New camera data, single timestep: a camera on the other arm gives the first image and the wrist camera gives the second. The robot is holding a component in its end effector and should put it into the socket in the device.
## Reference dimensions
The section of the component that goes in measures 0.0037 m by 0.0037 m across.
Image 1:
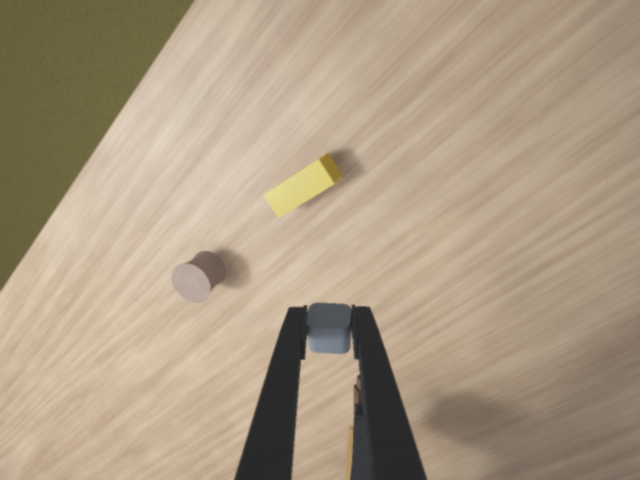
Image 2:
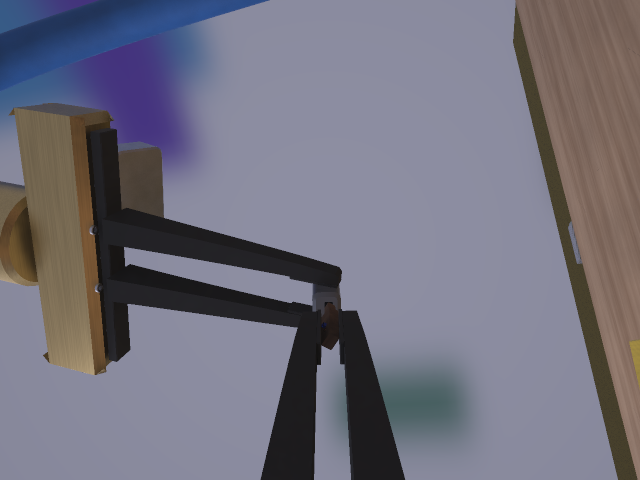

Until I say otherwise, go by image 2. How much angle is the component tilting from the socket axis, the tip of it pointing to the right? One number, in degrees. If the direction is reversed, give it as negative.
1
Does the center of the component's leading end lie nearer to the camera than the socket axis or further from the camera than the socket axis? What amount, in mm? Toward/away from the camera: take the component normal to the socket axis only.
10.9 mm nearer
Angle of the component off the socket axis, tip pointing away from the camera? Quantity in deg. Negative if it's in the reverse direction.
0
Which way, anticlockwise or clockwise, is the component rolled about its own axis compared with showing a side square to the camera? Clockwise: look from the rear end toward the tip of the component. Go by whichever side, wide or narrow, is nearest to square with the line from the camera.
Clockwise
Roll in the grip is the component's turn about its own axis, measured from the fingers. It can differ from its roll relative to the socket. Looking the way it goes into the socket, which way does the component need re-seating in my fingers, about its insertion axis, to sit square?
Counterclockwise
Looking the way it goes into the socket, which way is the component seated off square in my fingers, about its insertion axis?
Clockwise
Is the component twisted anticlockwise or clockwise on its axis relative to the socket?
Clockwise
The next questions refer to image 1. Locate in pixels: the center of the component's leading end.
[362, 377]
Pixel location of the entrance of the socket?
[335, 341]
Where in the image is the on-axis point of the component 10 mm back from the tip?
[361, 391]
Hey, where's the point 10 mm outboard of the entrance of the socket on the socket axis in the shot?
[336, 357]
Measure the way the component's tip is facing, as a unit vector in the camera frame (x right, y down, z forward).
[-0.03, -0.81, -0.58]
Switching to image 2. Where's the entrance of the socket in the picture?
[328, 305]
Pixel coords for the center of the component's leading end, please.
[329, 306]
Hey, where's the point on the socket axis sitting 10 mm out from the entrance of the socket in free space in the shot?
[329, 315]
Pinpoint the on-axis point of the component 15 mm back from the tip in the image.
[330, 324]
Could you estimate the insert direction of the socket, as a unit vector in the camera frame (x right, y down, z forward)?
[-0.03, -0.35, 0.93]
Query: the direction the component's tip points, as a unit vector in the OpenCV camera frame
[-0.01, -0.36, 0.93]
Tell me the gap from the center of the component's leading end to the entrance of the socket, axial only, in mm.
21.6
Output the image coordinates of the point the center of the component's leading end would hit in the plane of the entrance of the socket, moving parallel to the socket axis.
[328, 285]
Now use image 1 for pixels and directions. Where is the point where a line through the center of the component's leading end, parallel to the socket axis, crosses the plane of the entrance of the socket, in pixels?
[362, 343]
